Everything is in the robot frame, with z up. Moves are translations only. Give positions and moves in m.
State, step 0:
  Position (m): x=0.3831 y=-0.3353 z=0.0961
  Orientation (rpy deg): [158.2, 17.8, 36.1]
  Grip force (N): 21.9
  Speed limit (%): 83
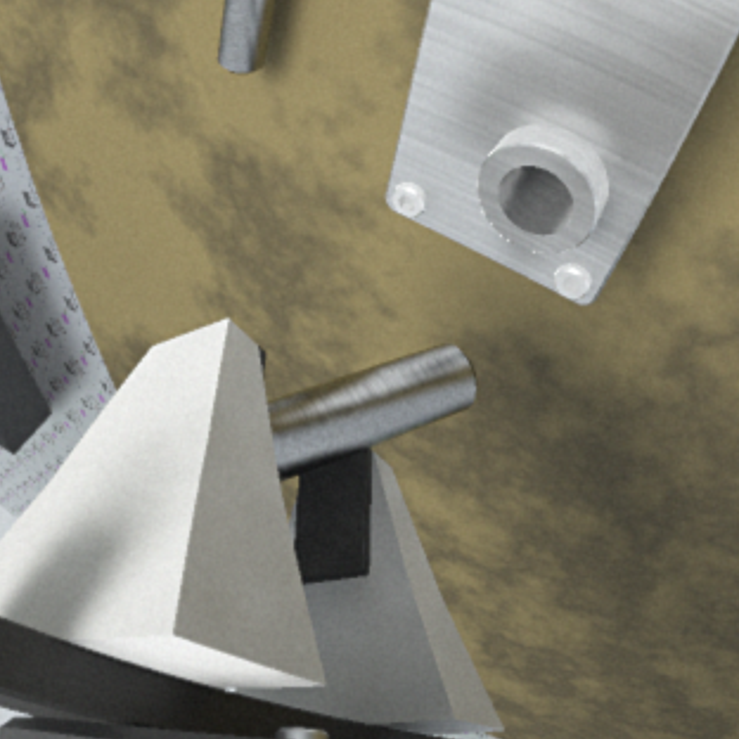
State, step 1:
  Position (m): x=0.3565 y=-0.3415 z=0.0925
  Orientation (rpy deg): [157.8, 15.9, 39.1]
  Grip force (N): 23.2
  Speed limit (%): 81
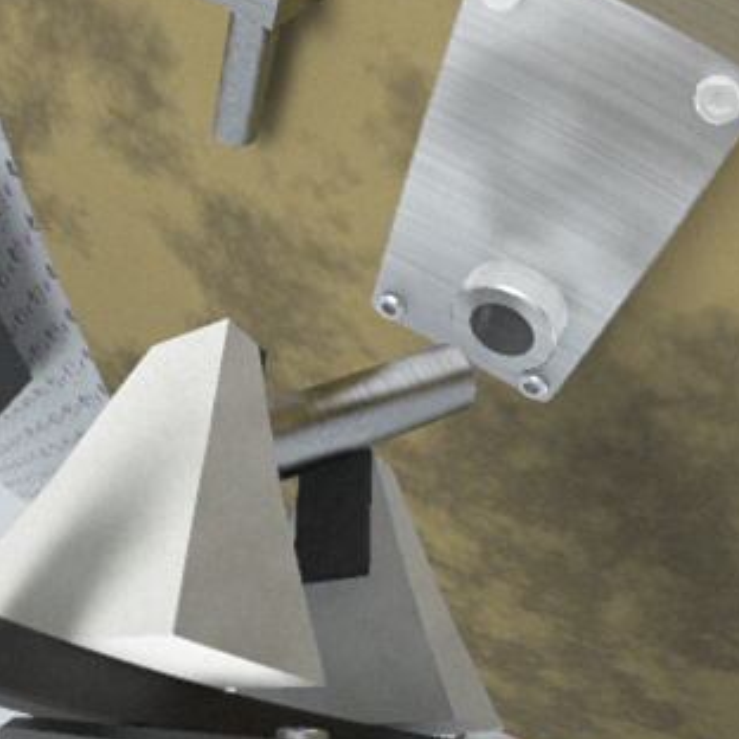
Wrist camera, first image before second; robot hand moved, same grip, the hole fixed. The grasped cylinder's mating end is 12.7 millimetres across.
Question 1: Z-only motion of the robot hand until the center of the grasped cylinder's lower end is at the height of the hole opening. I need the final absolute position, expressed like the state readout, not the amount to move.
x=0.3565 y=-0.3415 z=0.0827
